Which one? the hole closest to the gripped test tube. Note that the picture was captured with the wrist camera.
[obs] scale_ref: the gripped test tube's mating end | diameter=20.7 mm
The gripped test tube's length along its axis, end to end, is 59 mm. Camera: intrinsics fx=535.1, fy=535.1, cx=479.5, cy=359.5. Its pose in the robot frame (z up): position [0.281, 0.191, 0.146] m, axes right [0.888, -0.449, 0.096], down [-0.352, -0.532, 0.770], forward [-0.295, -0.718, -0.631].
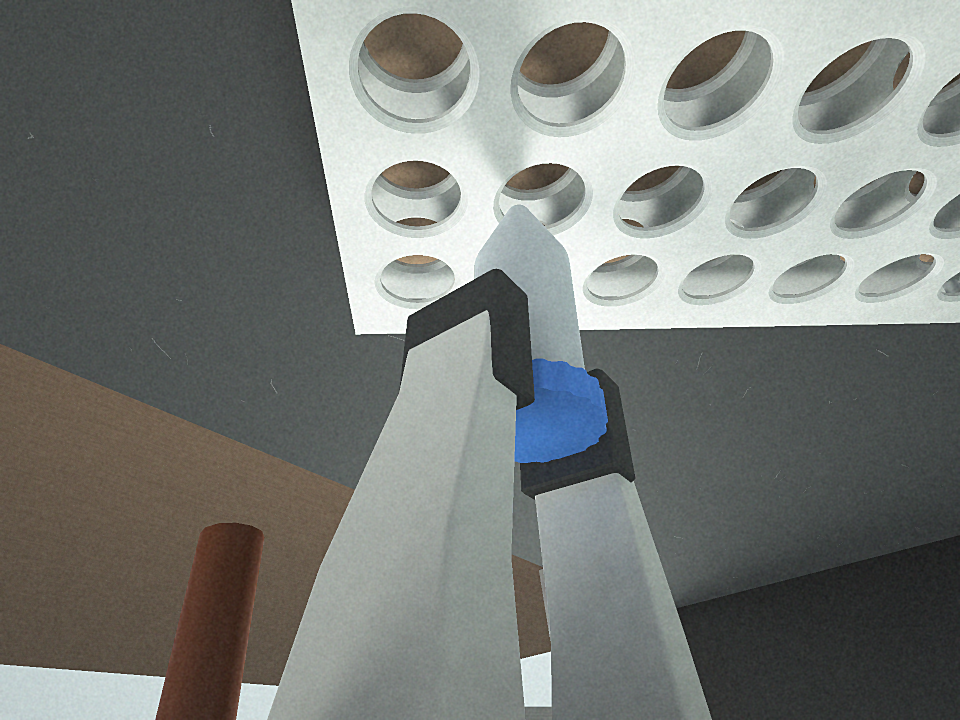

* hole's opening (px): (542, 202)
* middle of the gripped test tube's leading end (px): (518, 213)
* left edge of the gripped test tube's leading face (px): (507, 215)
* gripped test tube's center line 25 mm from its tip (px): (522, 289)
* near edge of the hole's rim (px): (537, 168)
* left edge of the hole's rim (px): (500, 212)
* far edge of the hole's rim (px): (547, 232)
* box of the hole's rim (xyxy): [499, 167, 585, 233]
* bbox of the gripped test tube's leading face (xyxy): [507, 204, 529, 222]
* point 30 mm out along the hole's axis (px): (562, 299)
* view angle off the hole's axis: 44°
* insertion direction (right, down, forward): [-0.08, -0.86, 0.51]
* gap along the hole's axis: 5 mm
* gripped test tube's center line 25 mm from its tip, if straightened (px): (532, 296)
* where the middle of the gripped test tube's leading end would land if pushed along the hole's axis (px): (515, 198)

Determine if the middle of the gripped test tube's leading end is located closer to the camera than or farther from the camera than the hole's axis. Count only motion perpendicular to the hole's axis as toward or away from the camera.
closer

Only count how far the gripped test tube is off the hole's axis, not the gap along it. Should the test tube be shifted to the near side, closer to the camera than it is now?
No

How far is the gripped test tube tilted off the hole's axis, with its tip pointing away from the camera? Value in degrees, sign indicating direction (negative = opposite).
+7

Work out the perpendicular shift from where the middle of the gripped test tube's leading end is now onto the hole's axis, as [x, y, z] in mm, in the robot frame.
[5.3, -4.8, -0.2]

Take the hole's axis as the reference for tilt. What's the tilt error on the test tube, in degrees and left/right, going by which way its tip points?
4° right

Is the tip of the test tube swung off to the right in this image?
Yes.

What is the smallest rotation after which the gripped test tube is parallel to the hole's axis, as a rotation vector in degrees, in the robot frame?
[8, 2, 1]

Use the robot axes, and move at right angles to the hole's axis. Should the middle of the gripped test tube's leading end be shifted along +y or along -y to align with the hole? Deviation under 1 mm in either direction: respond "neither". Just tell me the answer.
-y
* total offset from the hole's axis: 7 mm
